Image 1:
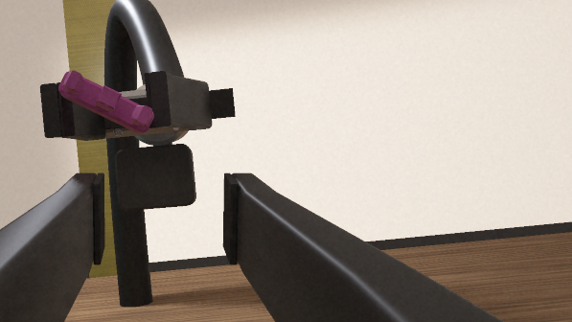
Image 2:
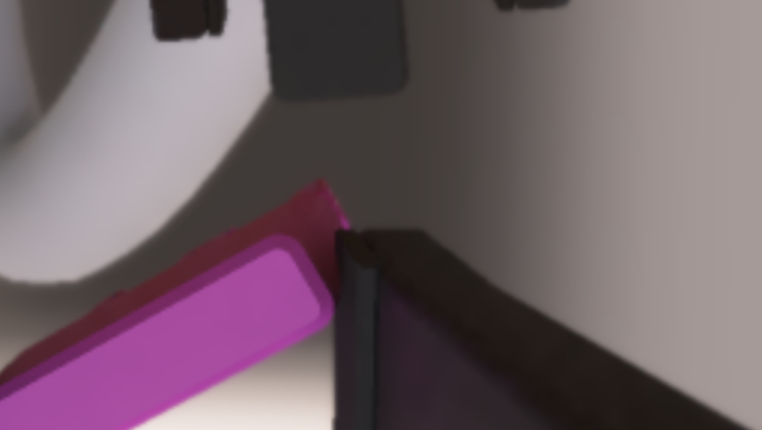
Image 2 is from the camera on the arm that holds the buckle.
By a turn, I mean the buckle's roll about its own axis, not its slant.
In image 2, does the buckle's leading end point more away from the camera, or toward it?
away
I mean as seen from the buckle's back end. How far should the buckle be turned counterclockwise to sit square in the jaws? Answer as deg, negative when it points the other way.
-31
